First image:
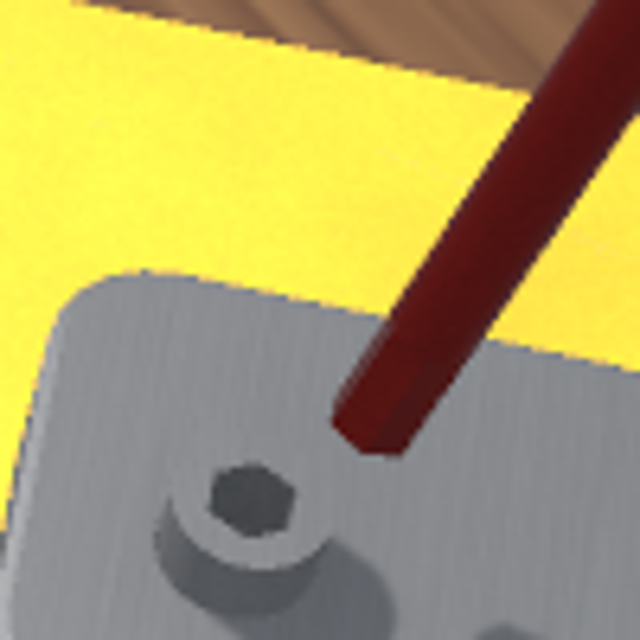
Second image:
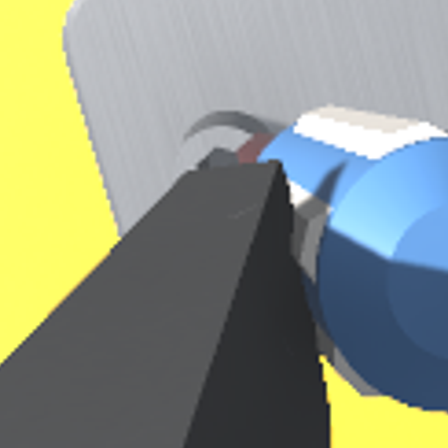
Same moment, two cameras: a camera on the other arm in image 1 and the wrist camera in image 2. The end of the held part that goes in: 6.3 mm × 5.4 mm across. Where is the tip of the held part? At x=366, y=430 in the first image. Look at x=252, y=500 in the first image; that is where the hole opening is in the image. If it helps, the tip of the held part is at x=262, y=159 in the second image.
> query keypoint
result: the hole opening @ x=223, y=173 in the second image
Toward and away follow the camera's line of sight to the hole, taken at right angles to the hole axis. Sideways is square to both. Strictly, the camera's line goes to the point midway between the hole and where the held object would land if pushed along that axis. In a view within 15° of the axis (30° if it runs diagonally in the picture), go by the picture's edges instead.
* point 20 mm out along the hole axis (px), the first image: x=310, y=330
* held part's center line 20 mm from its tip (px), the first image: x=503, y=225
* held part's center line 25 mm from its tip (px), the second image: x=278, y=168
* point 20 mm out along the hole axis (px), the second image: x=201, y=231
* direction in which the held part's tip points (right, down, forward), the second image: [-0.25, -0.05, 0.97]
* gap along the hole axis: 7.0 mm
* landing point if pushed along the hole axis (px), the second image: x=268, y=140
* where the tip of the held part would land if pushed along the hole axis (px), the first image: x=344, y=487
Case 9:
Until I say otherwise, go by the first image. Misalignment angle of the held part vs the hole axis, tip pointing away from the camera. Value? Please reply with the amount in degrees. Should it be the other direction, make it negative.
-15
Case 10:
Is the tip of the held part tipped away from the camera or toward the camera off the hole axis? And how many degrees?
15° toward
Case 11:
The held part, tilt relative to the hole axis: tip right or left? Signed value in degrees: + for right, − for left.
-11
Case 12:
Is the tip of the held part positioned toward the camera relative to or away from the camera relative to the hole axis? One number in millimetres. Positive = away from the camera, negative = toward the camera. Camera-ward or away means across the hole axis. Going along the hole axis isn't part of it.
3.6
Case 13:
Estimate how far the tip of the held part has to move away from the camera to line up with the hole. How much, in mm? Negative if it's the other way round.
-3.6
